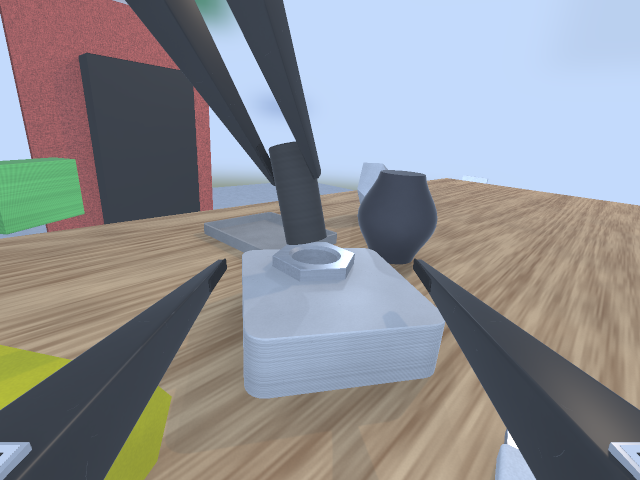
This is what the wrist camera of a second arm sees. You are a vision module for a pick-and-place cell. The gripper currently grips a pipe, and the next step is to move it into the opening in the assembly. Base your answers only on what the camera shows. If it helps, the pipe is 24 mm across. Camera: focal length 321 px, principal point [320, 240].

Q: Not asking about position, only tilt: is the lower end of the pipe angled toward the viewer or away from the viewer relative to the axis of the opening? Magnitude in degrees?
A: toward, 8°

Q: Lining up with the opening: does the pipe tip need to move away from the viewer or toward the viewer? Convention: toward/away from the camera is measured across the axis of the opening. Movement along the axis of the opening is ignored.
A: away

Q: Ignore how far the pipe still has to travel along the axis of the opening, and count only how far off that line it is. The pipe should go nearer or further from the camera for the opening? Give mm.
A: Further, 9.1 mm.

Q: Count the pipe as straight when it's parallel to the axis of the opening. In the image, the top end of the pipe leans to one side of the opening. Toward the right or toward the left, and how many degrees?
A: Toward the left, 13°

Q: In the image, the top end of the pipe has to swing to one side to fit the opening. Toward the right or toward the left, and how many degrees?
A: Toward the right, 13°

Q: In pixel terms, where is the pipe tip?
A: [306, 239]

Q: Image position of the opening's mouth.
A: [315, 254]

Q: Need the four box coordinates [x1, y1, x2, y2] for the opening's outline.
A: [292, 246, 337, 263]

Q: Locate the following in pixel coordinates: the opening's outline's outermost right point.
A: [337, 255]

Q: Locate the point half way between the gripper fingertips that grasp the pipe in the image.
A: [296, 180]

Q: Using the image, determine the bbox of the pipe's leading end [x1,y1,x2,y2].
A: [286, 234, 326, 245]

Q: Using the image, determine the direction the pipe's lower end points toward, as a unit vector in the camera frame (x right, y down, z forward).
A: [0.17, 0.97, 0.18]

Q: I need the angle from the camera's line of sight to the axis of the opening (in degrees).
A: 69°

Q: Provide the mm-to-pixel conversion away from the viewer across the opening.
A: 0.6

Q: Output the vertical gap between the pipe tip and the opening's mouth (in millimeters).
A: 12.3 mm

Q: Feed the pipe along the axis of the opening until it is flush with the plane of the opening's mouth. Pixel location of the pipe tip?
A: [305, 259]
